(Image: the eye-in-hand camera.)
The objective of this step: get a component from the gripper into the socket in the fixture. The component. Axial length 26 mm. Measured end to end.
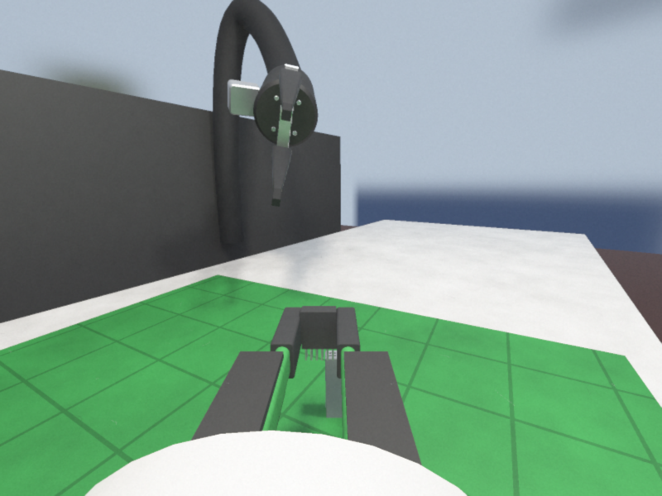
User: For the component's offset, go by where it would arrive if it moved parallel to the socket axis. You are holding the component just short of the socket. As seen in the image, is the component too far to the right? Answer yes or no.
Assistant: No
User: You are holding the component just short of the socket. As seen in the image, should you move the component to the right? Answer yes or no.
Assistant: Yes
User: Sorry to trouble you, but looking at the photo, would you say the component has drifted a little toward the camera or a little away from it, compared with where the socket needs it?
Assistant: toward
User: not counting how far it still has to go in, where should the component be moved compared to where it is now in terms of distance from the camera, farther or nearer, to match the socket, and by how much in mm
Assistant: farther, 20 mm
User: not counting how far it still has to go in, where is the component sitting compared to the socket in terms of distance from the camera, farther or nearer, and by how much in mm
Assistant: nearer, 20 mm
